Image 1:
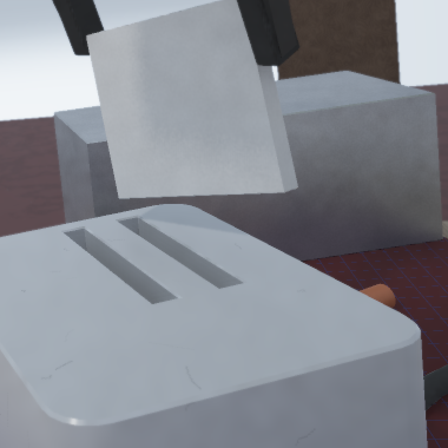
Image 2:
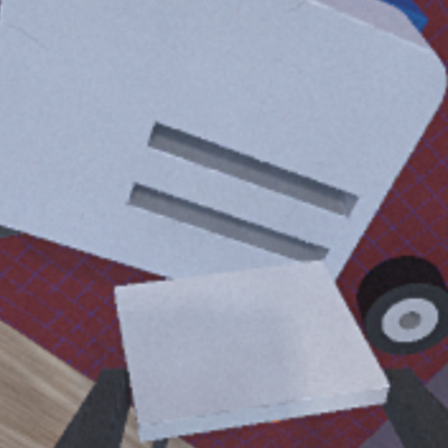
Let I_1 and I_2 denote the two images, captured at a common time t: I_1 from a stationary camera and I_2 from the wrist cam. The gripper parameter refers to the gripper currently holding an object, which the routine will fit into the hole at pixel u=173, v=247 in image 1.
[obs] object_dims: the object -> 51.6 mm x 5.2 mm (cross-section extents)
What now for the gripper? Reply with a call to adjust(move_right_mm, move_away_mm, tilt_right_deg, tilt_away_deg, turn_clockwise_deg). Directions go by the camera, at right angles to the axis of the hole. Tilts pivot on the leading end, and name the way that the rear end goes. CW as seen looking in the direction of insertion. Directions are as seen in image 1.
adjust(-7.5, -4.1, 6, -10, 22)
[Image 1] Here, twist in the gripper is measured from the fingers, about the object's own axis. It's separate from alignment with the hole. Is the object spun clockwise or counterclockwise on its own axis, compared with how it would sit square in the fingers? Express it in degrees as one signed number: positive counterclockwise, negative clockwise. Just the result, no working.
0.7
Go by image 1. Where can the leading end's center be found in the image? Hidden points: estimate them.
x=200, y=194
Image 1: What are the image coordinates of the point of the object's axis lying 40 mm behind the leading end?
x=167, y=35
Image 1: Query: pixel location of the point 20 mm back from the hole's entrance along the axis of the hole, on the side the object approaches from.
x=166, y=169
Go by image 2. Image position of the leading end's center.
x=219, y=281
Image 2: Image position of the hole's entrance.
x=231, y=228
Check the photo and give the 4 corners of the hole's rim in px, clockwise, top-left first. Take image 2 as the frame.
x=134, y=183, x=330, y=250, x=319, y=269, x=127, y=204
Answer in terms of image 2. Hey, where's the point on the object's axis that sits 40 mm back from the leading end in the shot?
x=260, y=396
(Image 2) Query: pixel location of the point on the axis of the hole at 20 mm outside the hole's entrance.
x=233, y=271
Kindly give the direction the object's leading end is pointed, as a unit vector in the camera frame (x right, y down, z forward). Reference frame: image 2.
[-0.20, -0.68, 0.70]
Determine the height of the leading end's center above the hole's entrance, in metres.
0.012 m
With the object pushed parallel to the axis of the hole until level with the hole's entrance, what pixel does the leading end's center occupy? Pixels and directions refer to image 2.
x=219, y=255
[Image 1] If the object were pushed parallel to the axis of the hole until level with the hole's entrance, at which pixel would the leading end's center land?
x=204, y=240
